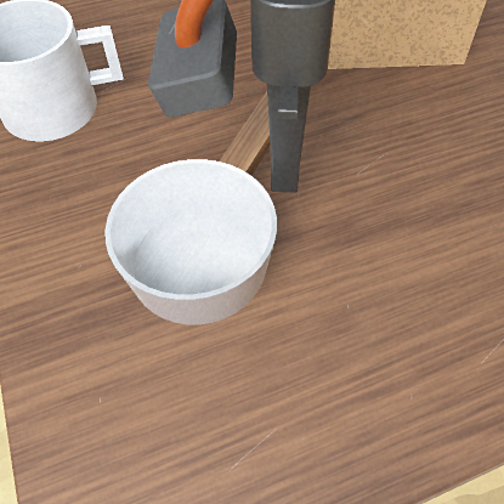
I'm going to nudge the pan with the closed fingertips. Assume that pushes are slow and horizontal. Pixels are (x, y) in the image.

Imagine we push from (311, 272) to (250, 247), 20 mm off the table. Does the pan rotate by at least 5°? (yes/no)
no
